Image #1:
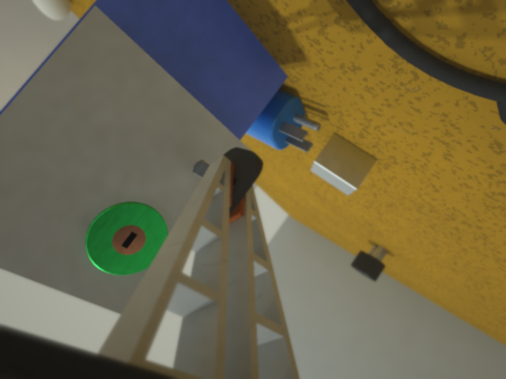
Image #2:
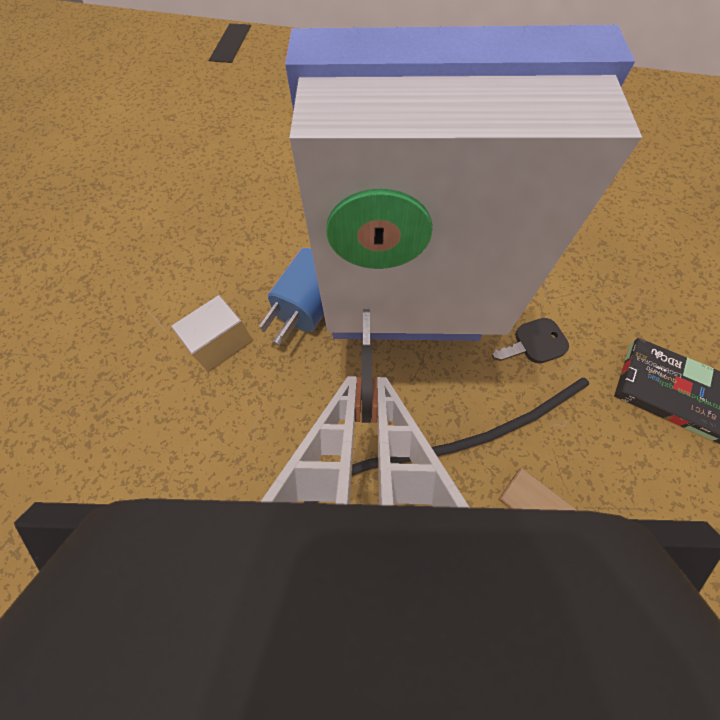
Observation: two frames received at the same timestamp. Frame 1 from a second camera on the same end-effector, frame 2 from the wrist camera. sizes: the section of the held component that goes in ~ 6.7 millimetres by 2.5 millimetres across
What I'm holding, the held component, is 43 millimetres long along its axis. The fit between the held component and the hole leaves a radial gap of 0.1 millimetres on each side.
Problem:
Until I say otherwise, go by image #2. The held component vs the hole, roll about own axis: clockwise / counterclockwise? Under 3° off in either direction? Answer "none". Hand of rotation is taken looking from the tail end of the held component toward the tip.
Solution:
none
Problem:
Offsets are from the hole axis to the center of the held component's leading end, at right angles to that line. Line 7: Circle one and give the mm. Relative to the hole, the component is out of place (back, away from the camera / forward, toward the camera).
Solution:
Back, away from the camera, 40 mm
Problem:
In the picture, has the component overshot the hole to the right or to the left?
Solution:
It has overshot to the left.
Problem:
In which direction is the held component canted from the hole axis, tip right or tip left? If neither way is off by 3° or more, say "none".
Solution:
none
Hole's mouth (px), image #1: (129, 240)
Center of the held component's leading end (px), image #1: (197, 165)
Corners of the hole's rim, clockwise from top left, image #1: (131, 231), (137, 234), (126, 248), (121, 245)
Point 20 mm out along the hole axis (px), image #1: (138, 261)
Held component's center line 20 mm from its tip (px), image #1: (214, 174)
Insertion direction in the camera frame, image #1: [-0.48, -0.24, 0.84]
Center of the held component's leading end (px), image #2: (366, 310)
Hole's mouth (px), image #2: (378, 236)
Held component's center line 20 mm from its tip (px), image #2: (366, 356)
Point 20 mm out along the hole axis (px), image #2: (378, 292)
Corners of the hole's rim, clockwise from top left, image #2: (374, 227), (383, 227), (383, 244), (374, 244)
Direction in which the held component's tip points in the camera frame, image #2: [0.01, -0.91, 0.42]
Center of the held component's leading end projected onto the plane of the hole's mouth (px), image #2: (366, 310)
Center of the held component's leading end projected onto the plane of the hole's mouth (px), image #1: (197, 165)
